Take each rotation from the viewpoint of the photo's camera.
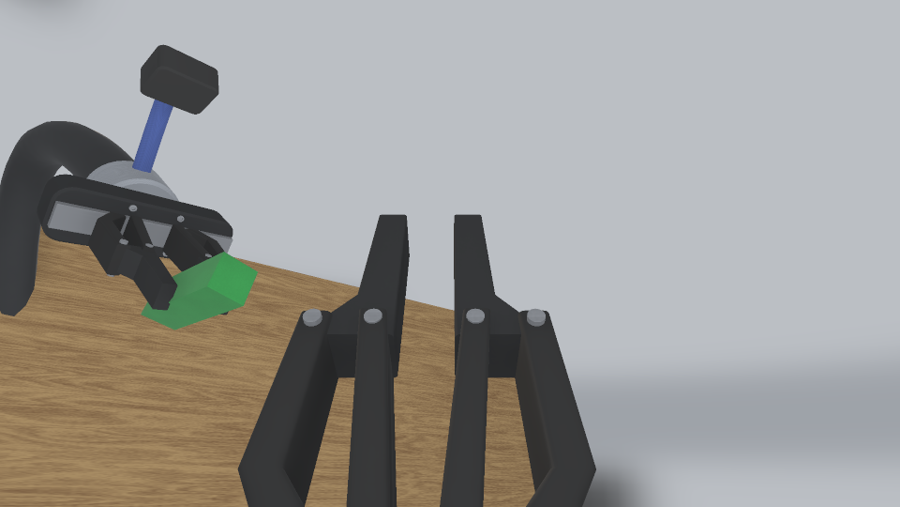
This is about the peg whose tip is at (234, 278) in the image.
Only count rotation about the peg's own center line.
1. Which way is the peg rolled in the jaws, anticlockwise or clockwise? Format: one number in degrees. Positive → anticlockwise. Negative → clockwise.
-22

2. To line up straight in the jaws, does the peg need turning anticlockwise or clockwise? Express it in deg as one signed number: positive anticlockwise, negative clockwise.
22

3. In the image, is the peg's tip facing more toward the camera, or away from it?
toward
